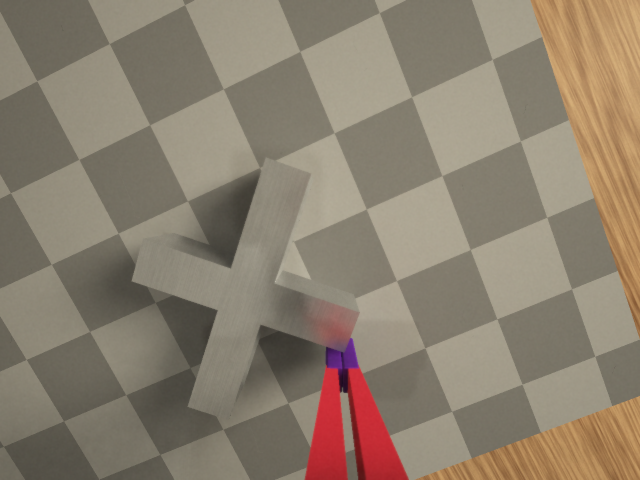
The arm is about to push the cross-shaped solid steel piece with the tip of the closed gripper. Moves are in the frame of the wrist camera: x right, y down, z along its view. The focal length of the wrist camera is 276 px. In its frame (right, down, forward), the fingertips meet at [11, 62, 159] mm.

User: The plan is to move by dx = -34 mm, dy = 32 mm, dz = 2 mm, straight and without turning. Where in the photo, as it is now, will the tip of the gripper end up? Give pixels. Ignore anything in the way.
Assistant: [280, 401]

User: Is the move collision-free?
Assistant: Yes

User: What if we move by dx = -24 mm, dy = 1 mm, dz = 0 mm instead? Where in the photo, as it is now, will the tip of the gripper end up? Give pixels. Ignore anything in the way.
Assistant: [296, 350]
